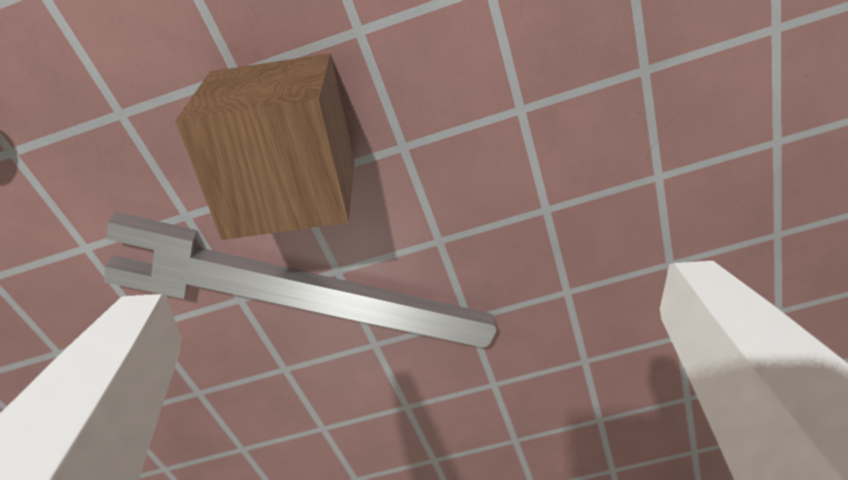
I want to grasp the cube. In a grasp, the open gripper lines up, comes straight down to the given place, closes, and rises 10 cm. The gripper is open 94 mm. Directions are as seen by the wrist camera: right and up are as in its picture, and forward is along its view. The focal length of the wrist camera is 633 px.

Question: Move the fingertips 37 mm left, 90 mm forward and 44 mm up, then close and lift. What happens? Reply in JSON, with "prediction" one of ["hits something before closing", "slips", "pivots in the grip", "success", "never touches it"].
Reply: {"prediction": "success"}
